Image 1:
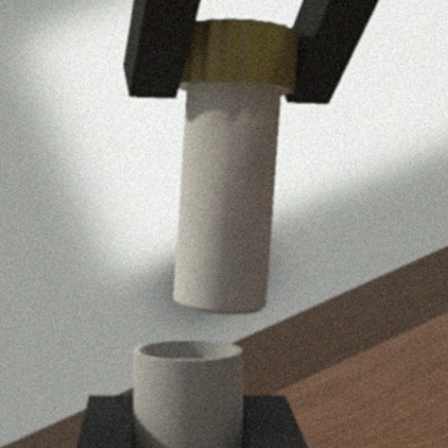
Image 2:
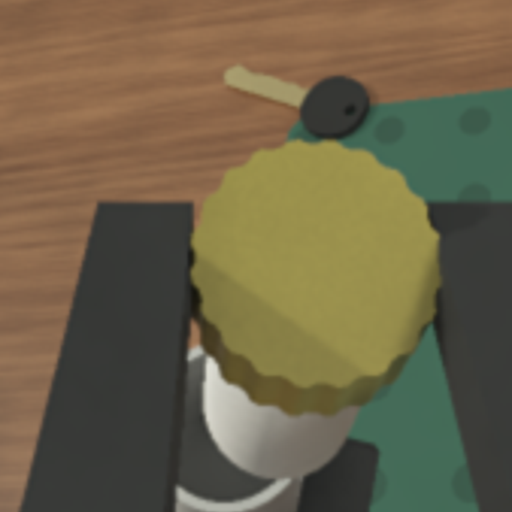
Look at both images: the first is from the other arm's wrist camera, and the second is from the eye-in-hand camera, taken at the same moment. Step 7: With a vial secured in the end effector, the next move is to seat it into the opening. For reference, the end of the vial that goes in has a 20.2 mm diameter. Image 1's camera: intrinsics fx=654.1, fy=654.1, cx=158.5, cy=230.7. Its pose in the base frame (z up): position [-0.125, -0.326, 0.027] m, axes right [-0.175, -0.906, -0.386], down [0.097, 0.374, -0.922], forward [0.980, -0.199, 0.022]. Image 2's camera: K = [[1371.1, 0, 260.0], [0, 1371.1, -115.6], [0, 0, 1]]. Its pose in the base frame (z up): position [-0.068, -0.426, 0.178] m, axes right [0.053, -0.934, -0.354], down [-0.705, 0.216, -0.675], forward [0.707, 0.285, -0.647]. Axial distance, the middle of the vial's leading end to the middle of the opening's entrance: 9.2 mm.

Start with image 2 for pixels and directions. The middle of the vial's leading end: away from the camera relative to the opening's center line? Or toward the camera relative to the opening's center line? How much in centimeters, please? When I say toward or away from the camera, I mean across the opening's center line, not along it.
0.01 cm away

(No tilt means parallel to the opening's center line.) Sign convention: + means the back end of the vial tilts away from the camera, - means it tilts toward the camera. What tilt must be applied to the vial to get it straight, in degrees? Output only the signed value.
+5

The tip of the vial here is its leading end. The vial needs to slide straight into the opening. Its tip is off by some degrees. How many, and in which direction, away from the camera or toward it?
5 degrees, away from the camera.

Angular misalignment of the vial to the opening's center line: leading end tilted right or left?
left

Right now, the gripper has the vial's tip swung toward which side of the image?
Left
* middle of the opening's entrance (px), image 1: (187, 349)
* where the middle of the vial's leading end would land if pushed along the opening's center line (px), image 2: (277, 423)
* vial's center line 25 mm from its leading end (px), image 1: (226, 191)
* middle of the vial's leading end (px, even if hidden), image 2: (278, 401)
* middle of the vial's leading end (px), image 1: (219, 305)
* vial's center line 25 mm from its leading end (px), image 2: (292, 349)
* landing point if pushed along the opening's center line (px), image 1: (219, 347)
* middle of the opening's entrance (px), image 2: (225, 424)
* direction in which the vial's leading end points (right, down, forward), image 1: [-0.06, 0.99, 0.09]
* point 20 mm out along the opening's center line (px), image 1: (186, 256)
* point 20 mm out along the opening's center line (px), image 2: (223, 373)

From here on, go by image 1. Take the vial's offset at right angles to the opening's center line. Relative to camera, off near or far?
Far

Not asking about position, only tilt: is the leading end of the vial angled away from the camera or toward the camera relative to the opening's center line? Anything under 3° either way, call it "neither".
away
